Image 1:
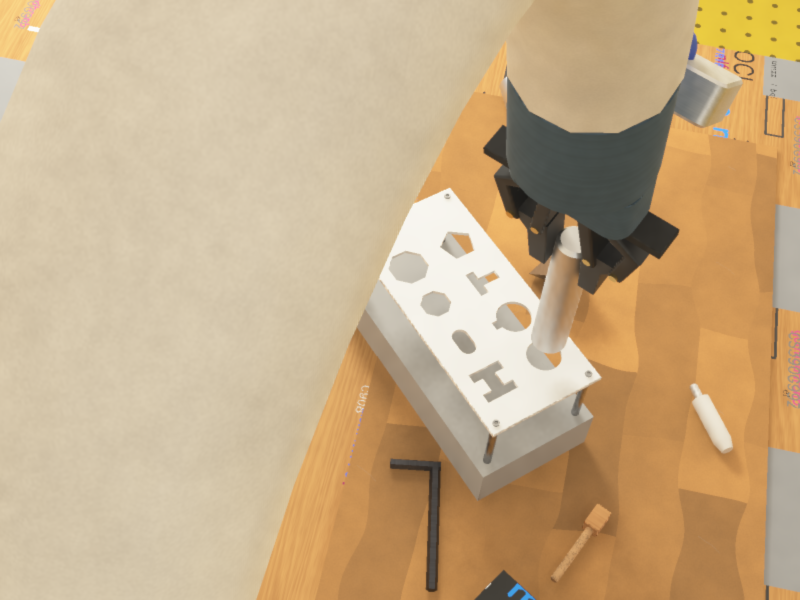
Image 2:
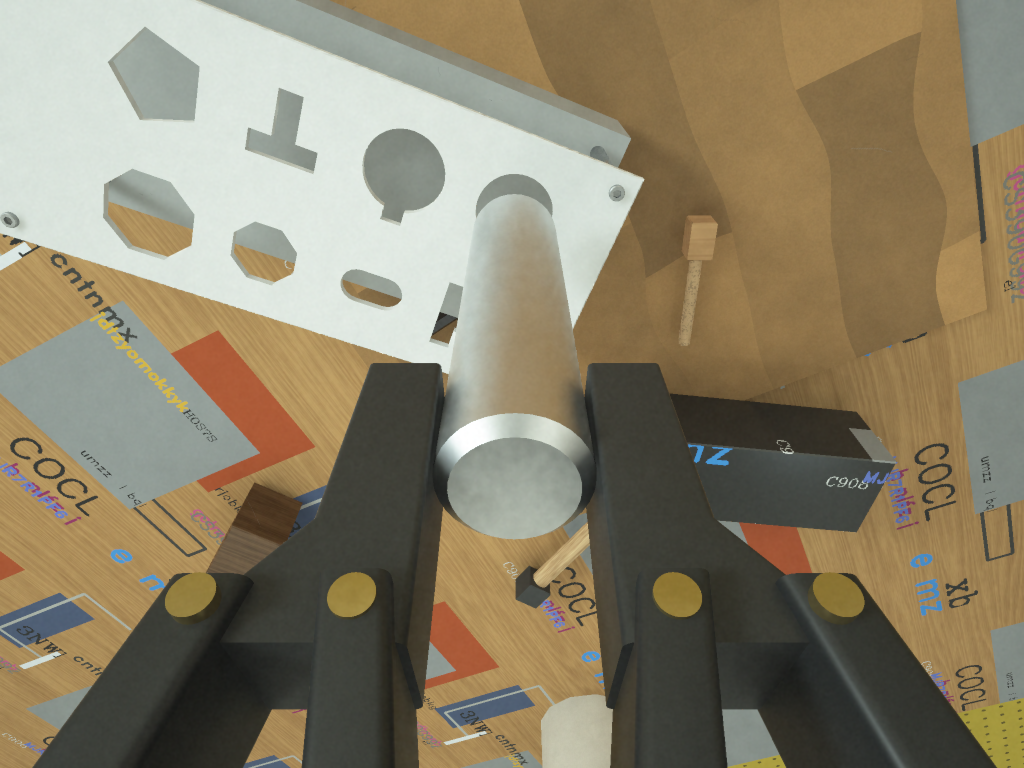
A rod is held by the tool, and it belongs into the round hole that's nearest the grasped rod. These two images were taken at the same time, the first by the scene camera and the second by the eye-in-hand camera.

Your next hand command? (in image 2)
It's lined up and straight, so push it straight in.
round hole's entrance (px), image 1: [544, 355]
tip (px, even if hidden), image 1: [548, 340]
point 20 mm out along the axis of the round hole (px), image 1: [549, 336]
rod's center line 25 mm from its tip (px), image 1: [555, 315]
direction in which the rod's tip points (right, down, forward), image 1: [-0.05, 0.56, 0.82]
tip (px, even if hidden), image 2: [514, 233]
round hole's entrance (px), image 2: [514, 213]
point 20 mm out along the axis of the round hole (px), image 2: [514, 238]
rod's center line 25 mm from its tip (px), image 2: [514, 271]
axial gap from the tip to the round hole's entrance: 16 mm
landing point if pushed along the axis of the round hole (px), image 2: [514, 213]
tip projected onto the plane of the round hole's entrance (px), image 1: [544, 354]
